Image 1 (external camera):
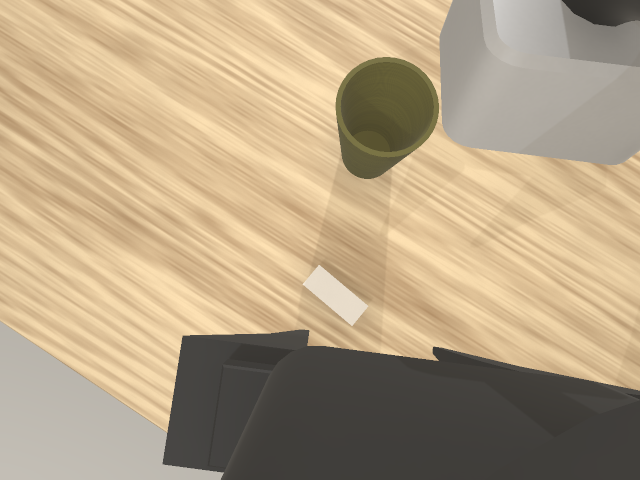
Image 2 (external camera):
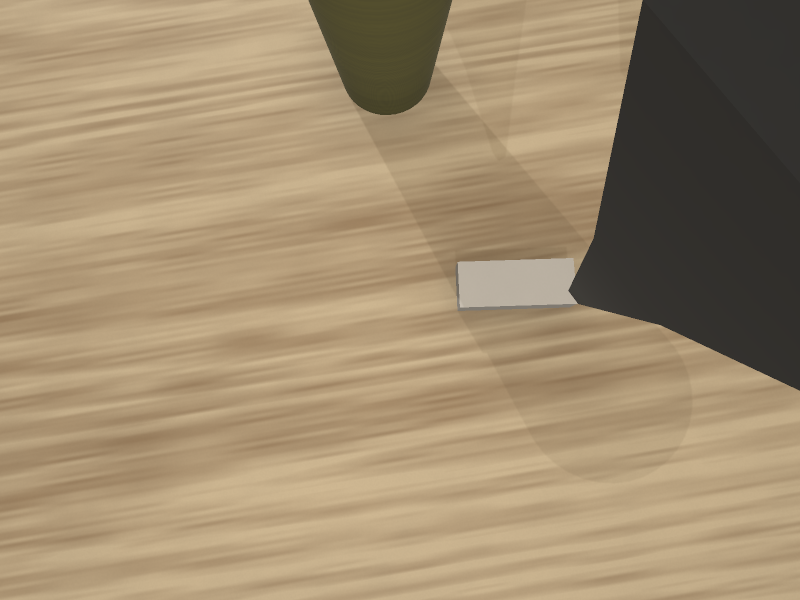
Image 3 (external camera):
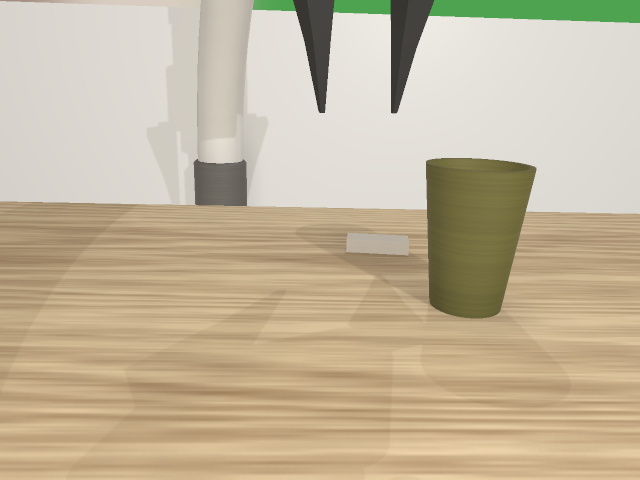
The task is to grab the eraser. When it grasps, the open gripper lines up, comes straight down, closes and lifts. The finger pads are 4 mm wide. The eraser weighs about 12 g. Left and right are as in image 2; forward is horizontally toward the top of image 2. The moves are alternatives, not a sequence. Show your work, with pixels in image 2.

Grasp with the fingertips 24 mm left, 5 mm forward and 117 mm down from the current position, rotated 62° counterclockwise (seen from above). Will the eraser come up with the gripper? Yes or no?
Open fingertips: (499, 215) and (520, 352)
Their height above the table: 5 mm
Way in: clear.
The fingers overlap it by 7 mm from their tips.
Width at the pads: 22 mm
Once gripped, the pads press on it about 5° from head-on.
Weight: about 12 g
Center of mass: (514, 284), 2 mm horizontally from the middle of where it's gripped
The pads can hold that.
Answer: Yes

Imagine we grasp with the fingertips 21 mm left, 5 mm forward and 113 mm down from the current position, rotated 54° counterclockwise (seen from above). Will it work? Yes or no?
Open fingertips: (517, 352) and (517, 212)
Their height above the table: 9 mm
Way in: clear.
The fingers overlap it by 3 mm from their tips.
Width at the pads: 21 mm
Once gripped, the pads press on it head-on.
Weight: about 12 g
Center of mass: (514, 284), 1 mm horizontally from the middle of where it's gripped
The pads can hold that.
Answer: Yes

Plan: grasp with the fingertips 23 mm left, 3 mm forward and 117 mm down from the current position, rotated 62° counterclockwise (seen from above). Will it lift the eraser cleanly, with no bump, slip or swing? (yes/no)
Open fingertips: (501, 218) and (522, 356)
Their height above the table: 5 mm
Way in: clear.
The fingers overlap it by 7 mm from their tips.
Width at the pads: 22 mm
Once gripped, the pads press on it about 5° from head-on.
Weight: about 12 g
Center of mass: (514, 284), 1 mm horizontally from the middle of where it's gripped
The pads can hold that.
Answer: yes

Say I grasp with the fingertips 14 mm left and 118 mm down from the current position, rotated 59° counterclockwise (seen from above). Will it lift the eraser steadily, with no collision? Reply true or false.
Open fingertips: (524, 224) and (538, 361)
Their height above the table: 4 mm
Way in: clear.
The fingers overlap it by 8 mm from their tips.
Width at the pads: 21 mm
Once gripped, the pads press on it head-on.
Weight: about 12 g
Center of mass: (514, 284), 8 mm horizontally from the middle of where it's gripped
The pads can hold that.
Answer: true
